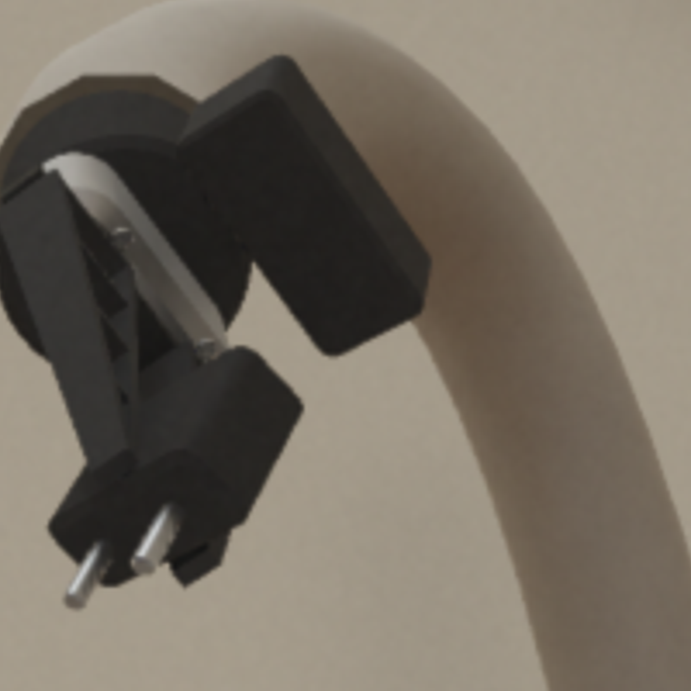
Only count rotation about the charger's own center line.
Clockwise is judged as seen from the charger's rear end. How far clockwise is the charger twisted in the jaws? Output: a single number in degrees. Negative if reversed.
8
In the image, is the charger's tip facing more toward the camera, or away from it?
Toward
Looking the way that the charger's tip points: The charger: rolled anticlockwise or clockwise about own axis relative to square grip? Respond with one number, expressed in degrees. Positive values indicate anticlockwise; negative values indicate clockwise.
-8
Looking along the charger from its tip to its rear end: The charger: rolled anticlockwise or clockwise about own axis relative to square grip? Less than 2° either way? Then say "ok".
Anticlockwise
